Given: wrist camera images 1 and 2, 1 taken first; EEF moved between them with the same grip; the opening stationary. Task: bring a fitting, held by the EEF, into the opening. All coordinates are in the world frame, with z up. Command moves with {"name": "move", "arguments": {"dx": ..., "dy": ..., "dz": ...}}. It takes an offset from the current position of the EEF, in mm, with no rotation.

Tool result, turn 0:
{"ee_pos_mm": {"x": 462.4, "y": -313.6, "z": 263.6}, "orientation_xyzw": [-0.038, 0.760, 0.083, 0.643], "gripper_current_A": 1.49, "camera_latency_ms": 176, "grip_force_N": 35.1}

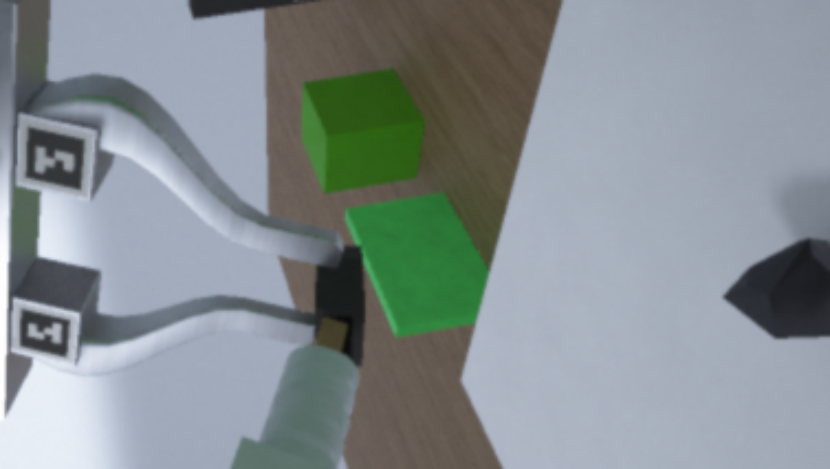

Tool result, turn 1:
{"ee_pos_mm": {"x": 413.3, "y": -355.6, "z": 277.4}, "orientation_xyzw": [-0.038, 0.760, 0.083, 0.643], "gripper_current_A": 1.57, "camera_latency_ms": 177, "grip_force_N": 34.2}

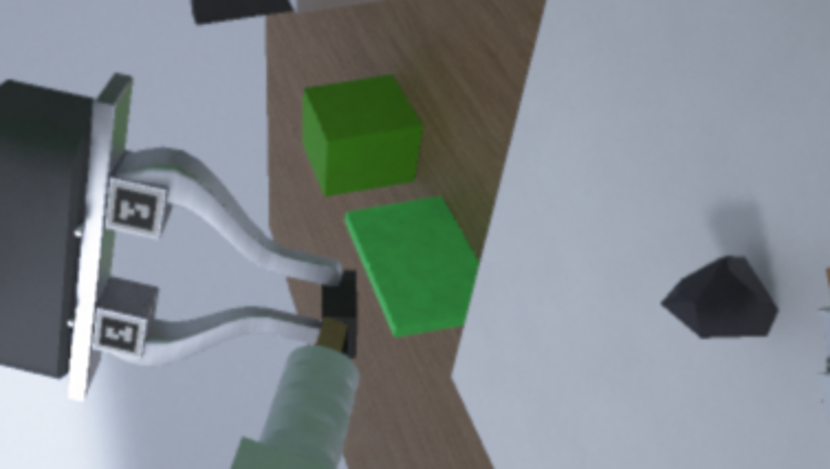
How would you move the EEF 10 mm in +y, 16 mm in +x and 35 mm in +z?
{"name": "move", "arguments": {"dx": 16.0, "dy": 10.0, "dz": 35.0}}
